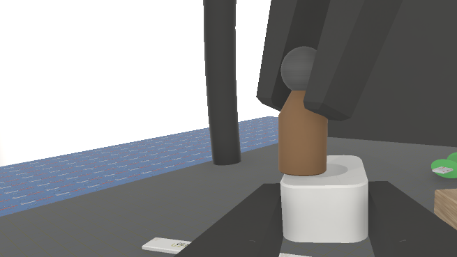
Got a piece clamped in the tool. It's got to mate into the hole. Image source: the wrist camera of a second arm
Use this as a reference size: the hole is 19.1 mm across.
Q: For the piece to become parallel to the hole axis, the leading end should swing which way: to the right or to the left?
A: right
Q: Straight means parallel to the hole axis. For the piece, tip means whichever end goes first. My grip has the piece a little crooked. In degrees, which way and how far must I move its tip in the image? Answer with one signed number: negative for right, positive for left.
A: -3°
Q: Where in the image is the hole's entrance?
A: [321, 169]
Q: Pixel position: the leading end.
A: [302, 170]
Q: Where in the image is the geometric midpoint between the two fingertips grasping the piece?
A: [300, 112]
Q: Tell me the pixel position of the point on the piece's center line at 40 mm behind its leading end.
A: [303, 53]
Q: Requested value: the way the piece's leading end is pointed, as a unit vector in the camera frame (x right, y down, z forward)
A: [0.01, 0.97, 0.23]
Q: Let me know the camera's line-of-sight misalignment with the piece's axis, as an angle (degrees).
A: 77°
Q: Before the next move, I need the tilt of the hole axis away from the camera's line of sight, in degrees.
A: 75°
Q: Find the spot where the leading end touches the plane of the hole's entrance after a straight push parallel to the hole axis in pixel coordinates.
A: [302, 172]
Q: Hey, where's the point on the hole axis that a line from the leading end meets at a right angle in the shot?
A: [321, 168]
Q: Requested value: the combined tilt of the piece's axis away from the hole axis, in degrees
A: 3°
